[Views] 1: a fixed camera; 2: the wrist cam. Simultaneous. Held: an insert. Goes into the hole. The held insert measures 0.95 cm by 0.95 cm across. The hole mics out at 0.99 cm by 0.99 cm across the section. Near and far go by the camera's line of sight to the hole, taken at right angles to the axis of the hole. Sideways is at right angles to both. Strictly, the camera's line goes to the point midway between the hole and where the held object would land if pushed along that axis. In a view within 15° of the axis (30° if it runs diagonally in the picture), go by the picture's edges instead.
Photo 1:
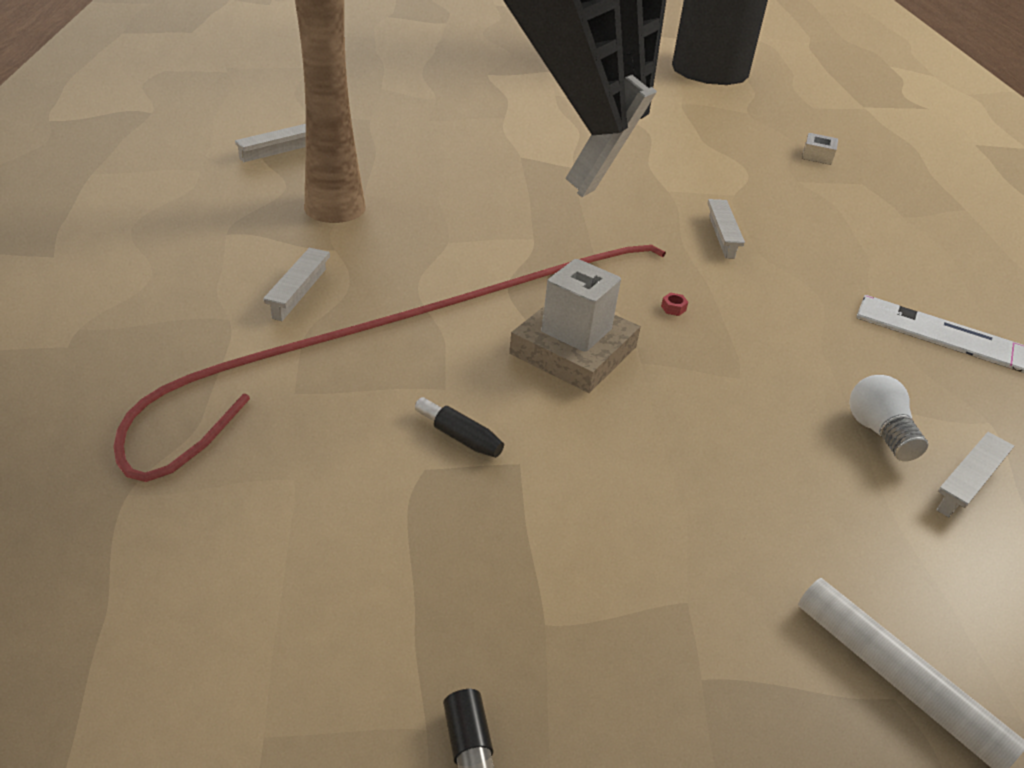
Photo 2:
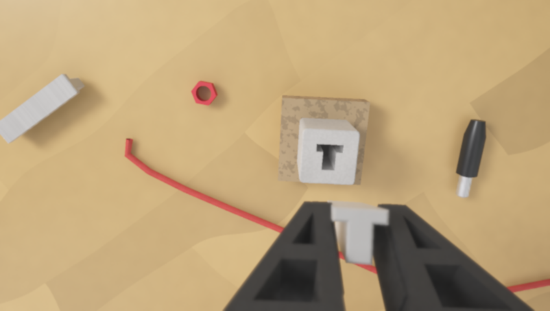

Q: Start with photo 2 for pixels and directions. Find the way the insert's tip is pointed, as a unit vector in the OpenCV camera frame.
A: [0.12, 0.09, 0.99]

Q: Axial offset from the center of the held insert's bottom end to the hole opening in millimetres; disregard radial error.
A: 35.2 mm

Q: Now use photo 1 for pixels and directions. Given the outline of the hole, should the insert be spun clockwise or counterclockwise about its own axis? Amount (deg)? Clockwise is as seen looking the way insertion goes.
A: 1° clockwise

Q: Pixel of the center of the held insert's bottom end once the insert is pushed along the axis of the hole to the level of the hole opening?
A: x=566, y=271

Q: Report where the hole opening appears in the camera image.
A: x=584, y=278

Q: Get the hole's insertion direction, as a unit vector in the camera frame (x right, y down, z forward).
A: [-0.07, 0.76, 0.65]

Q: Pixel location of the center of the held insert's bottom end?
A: x=577, y=186

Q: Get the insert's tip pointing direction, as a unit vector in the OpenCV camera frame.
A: [-0.42, 0.61, 0.67]

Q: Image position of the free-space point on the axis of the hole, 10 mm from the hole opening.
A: x=588, y=255

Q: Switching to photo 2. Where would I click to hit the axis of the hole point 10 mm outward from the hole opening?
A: x=332, y=165

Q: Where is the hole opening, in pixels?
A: x=329, y=157

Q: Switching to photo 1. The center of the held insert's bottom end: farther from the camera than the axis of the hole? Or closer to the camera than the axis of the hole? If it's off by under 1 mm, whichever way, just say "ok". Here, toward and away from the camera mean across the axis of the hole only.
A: Farther

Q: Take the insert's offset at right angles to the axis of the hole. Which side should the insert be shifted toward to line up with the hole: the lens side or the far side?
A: the lens side

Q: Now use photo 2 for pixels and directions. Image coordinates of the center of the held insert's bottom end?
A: x=343, y=218

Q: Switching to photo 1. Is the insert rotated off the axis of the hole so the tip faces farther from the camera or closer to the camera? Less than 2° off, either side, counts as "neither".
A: Farther

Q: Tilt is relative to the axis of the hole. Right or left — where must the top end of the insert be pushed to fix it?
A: It must be pushed to the left.

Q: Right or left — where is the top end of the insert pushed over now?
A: It is pushed over to the right.

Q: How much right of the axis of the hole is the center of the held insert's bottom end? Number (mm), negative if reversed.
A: -7.2

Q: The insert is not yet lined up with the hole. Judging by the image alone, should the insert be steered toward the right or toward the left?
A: Toward the right

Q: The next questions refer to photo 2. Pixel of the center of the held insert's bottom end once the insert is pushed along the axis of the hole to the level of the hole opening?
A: x=328, y=177
